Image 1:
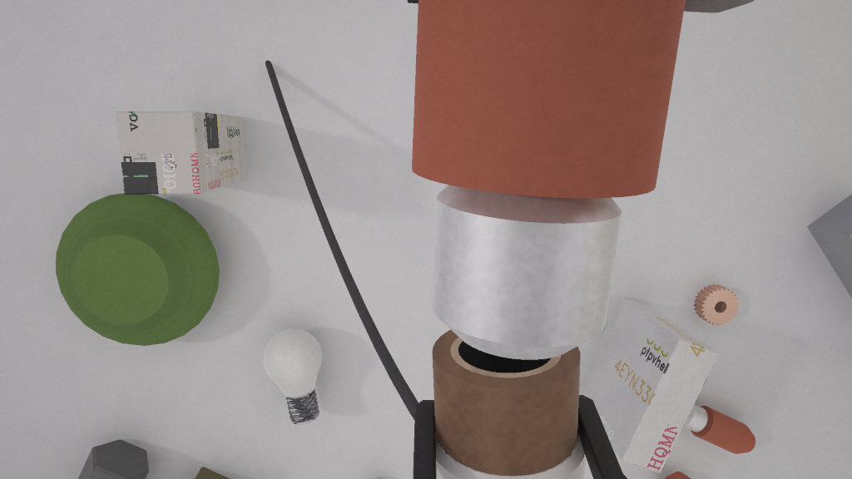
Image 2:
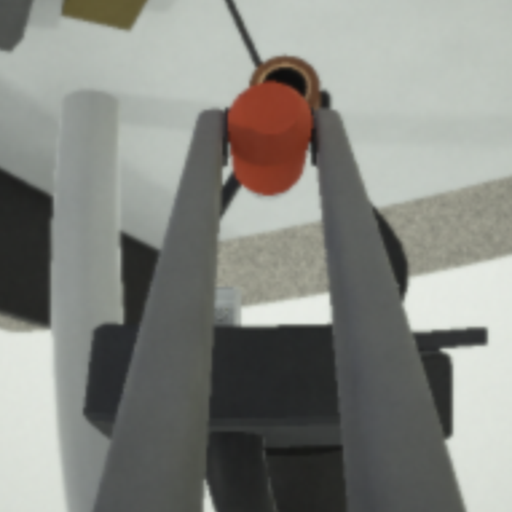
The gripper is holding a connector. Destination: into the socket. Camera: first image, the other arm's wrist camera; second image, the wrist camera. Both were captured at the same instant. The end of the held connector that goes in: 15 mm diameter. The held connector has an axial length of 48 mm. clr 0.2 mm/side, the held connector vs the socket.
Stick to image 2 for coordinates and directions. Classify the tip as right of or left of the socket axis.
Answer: left

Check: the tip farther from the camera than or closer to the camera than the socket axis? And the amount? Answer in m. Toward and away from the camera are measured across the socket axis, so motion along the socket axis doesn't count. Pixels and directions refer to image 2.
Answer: closer, 0.0373 m

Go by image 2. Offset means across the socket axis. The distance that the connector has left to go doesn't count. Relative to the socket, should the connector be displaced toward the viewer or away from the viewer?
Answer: Away from the viewer

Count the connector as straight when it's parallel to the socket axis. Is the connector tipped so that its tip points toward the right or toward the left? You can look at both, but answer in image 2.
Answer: Its tip points toward the left.

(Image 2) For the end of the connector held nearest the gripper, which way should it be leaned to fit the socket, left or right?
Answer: left

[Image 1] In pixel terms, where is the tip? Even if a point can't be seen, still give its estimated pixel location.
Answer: (514, 331)

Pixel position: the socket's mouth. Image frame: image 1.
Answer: (505, 349)

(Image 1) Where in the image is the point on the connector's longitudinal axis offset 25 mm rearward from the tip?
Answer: (543, 31)

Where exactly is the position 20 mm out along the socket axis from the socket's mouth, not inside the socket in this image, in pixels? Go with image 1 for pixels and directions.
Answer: (504, 233)

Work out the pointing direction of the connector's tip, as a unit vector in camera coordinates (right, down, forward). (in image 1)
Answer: [-0.05, 0.96, 0.27]

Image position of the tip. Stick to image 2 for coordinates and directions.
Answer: (267, 177)

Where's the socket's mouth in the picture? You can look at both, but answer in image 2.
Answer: (284, 87)

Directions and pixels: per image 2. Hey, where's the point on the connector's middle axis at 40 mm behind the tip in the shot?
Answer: (269, 121)

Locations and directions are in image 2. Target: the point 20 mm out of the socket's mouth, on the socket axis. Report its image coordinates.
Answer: (280, 59)

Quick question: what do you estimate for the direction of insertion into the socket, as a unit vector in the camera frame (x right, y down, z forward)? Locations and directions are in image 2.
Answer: [0.09, 0.43, 0.90]

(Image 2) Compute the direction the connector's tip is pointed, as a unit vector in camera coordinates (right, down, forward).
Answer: [0.01, 0.44, 0.90]

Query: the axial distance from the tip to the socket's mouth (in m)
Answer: 0.0217 m

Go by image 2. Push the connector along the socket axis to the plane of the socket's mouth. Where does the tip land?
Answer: (273, 198)

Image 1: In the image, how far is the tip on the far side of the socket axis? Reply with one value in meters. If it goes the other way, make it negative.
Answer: -0.0385
